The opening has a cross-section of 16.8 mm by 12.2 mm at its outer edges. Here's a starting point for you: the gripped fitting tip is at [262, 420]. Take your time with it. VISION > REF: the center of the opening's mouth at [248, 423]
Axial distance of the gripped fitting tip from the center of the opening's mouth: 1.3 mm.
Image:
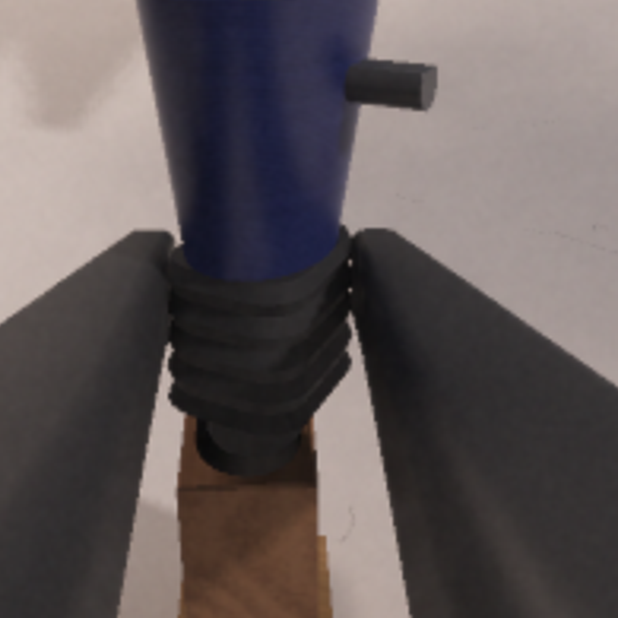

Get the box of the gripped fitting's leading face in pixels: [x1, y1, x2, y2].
[211, 388, 312, 457]
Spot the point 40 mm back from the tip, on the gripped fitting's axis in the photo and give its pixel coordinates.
[262, 80]
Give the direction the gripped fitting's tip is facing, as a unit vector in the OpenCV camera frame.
[0.00, 0.96, 0.28]
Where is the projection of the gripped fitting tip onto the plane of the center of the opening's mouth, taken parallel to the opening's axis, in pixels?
[263, 429]
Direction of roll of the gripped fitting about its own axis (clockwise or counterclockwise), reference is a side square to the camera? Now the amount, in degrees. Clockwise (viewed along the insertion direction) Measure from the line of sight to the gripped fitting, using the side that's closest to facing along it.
Clockwise, 27.3°
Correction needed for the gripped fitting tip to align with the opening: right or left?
Left
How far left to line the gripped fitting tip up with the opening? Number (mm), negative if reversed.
1.7
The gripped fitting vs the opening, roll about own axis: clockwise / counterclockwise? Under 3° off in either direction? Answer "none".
Clockwise
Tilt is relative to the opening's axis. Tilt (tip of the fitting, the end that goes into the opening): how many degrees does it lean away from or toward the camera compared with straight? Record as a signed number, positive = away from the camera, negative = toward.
-6.2°
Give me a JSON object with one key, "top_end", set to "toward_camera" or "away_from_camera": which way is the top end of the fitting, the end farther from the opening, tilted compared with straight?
{"top_end": "away_from_camera"}
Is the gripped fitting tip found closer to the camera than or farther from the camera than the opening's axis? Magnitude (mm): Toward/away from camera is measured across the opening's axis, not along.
Closer, 1.1 mm
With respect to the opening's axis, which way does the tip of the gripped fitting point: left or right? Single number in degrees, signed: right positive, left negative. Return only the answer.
-1.4
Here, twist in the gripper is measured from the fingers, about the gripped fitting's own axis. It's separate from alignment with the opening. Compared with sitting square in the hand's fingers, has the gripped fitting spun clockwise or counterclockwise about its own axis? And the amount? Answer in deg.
Clockwise, 27.3°
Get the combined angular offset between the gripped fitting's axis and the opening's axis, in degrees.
6.3°
